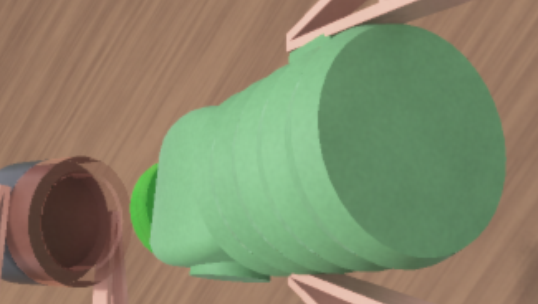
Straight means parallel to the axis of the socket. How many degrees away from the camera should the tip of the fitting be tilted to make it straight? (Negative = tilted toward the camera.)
-25°
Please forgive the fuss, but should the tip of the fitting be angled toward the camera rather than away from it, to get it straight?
Yes
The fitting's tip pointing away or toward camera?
away
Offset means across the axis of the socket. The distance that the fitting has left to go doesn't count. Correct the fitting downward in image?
Yes
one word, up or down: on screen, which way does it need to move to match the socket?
down
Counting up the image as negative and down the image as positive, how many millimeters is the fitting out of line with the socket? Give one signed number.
-2.0 mm
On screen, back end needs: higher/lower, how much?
Lower, 6°
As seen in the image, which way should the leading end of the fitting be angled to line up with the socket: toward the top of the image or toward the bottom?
top
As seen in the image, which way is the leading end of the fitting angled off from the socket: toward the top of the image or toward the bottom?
bottom
